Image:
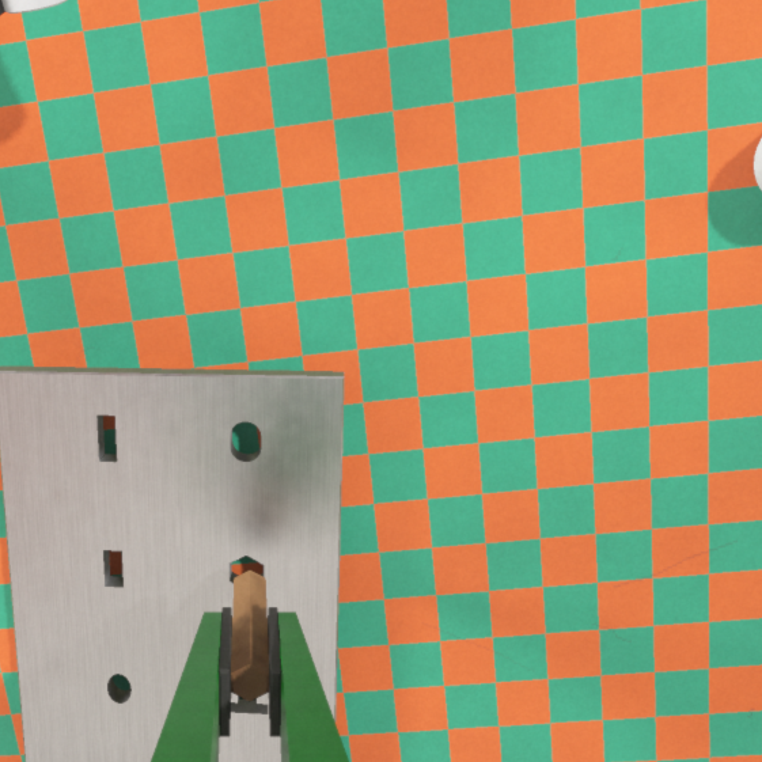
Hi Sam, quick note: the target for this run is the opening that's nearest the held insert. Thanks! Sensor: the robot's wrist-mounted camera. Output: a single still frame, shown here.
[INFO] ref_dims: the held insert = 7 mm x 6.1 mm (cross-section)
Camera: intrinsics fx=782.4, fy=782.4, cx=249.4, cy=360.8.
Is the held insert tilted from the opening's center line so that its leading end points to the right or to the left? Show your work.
Leading end at (249, 585)
20 mm back along its center line: (249, 650)
If it were straight, that would be at (240, 646)
The difference has a component of 10.1 px to the right
At about 5.99 px/mm, that's 10.1 / 5.99 = 1.7 mm
Its back end leans asin(1.7 / 20) = 5° that way, so its leading end points to the left
Answer: left
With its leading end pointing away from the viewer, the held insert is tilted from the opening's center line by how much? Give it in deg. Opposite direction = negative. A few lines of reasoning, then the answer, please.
If it were straight, the held insert would be seen about 30° from end-on
It's seen about 32° from end-on
Its back end leans 32 - 30 = 2° away from the viewer, so its leading end points toward the viewer
Answer: -2
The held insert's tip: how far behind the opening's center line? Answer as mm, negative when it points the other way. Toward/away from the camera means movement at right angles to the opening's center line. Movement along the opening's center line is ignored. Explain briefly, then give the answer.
Leading end at (249, 585), opening at (246, 573)
Gap along the axis ≈ 11.8 mm
Pushed straight in, it lands at (254, 555)
Its miss has a component of 18.9 px toward the viewer
Scale that way ≈ 4.38 px/mm
Offset = 18.9 / 4.38 = 4.3 mm
Answer: -4.3
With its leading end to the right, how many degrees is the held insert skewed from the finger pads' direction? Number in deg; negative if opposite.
0
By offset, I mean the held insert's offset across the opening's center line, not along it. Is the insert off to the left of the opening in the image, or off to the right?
It's off to the right.
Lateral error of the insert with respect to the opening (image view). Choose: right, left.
Right
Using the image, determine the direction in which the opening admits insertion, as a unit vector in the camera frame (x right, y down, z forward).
[0.08, -0.23, 0.97]
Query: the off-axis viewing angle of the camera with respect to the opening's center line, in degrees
29°
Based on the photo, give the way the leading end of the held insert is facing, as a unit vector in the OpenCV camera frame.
[0.00, -0.27, 0.96]
